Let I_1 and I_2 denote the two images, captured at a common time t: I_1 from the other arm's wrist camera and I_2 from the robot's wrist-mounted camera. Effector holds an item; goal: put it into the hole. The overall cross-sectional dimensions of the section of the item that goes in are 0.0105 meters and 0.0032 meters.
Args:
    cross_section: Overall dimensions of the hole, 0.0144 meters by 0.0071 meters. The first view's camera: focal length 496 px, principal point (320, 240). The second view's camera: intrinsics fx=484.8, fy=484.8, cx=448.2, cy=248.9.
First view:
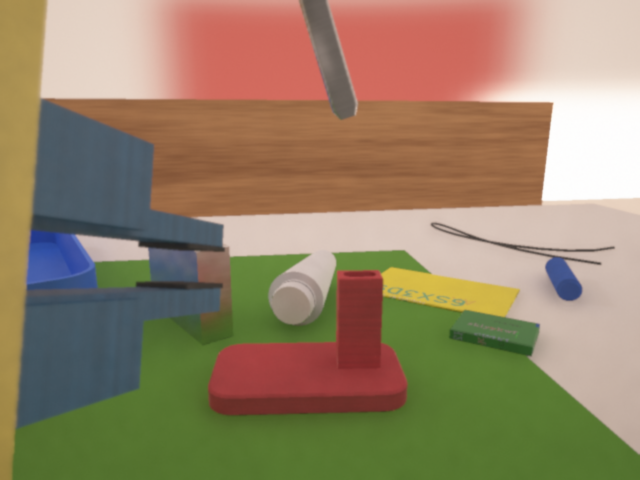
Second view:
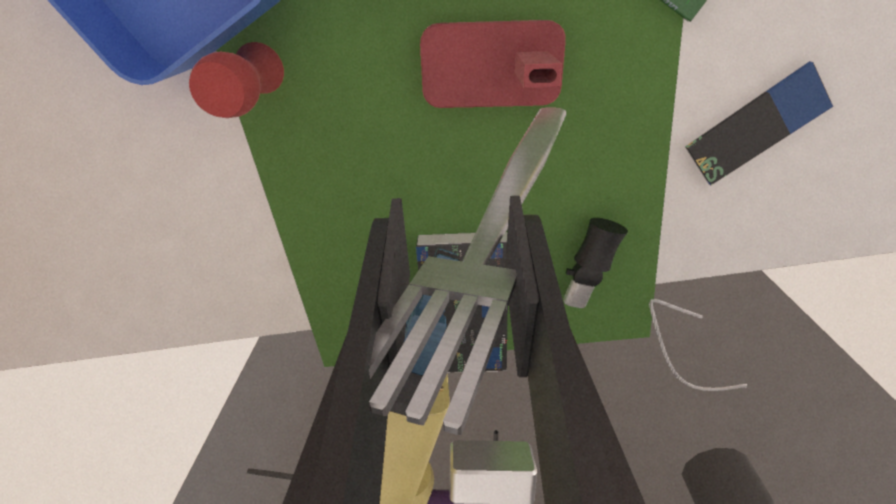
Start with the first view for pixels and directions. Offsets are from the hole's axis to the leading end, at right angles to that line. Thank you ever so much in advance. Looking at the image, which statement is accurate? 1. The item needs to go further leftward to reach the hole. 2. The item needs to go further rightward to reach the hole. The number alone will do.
2
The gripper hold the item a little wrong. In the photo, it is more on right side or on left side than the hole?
Left side
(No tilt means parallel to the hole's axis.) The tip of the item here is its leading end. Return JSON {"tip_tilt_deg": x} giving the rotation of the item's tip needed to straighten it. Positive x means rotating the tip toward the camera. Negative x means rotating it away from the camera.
{"tip_tilt_deg": 3.2}
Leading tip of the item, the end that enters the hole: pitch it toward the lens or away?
Toward the lens
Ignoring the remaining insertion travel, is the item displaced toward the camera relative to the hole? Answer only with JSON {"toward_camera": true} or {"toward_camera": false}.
{"toward_camera": true}
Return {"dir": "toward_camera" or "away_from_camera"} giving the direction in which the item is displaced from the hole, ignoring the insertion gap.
{"dir": "toward_camera"}
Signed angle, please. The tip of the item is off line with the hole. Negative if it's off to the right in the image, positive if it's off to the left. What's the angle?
-17.8°
